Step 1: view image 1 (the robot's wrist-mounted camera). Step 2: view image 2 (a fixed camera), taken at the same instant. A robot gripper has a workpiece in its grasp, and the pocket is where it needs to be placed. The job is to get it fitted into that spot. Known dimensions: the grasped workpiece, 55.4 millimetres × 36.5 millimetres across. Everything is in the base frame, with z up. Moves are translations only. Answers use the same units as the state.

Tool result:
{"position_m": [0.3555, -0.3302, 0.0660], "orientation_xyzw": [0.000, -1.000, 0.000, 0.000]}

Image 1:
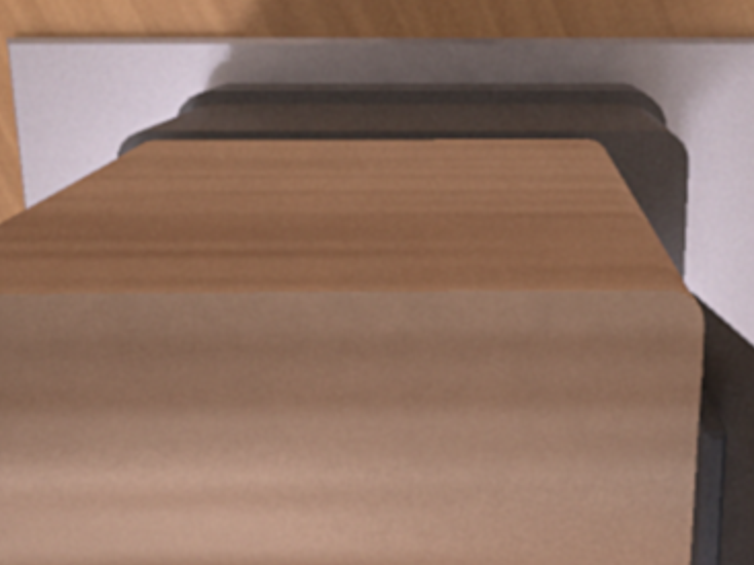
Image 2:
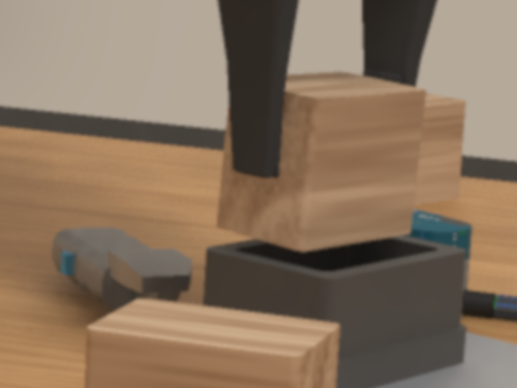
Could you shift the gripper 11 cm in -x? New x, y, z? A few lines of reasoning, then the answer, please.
Now at [0.3555, -0.3302, 0.0660]
Move by [-0.1100, 0.0000, 0.0000]
x: 0.3555 - 0.1100 = 0.2455
y: -0.3302 + 0.0000 = -0.3302
z: 0.0660 + 0.0000 = 0.0660
Answer: [0.2455, -0.3302, 0.0660]
